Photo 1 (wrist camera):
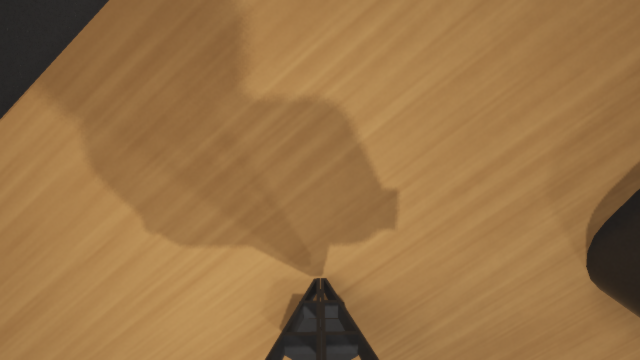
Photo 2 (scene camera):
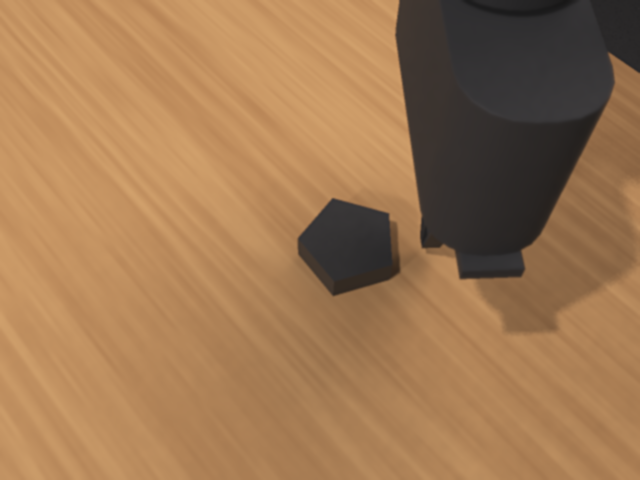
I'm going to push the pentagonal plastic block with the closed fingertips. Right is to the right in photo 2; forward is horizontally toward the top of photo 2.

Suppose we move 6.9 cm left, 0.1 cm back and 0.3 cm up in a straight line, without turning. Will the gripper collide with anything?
Yes.
